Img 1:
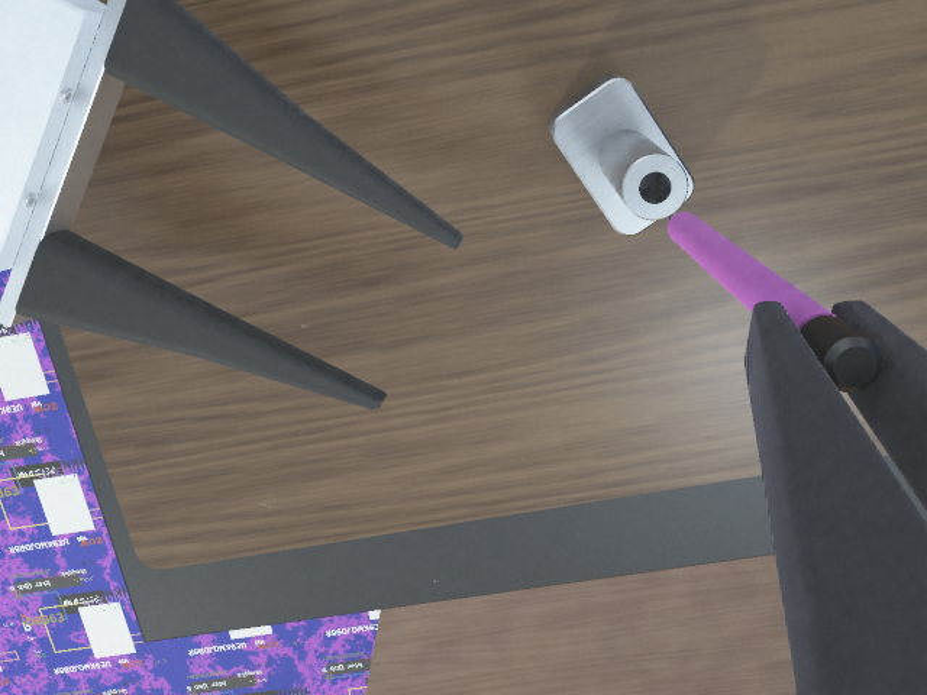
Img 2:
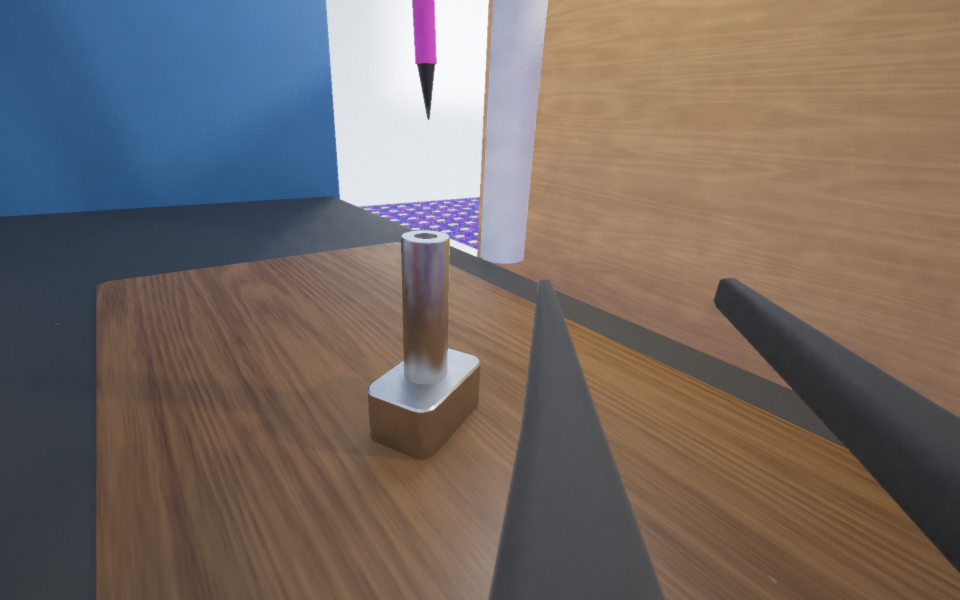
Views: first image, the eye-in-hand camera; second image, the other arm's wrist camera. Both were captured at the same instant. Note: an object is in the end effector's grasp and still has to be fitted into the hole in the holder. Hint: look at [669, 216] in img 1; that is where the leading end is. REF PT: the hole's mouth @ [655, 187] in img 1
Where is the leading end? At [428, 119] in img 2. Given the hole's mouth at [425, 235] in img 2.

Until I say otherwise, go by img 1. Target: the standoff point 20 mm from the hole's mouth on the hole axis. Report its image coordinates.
[667, 200]

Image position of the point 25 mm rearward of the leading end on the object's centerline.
[689, 232]

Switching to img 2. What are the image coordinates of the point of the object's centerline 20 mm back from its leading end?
[425, 55]

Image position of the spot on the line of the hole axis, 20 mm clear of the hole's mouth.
[425, 184]

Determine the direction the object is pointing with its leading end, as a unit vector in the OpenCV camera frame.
[0.00, 0.92, 0.40]

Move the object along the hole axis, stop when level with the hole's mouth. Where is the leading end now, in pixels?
[428, 237]

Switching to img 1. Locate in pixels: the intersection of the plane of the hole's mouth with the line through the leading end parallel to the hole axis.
[643, 187]

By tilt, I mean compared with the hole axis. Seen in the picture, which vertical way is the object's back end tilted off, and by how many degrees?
Up, 3.1°

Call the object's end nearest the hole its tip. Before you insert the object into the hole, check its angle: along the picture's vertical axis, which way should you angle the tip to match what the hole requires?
Up
